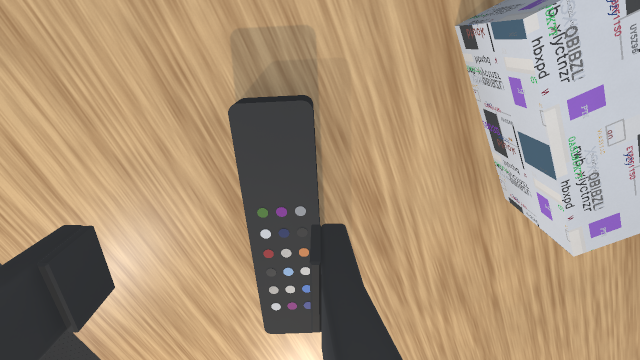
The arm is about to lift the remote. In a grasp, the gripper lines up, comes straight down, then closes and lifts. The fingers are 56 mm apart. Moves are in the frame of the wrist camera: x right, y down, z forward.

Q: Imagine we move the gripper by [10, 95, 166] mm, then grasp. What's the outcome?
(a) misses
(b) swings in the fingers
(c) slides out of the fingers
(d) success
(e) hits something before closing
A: d
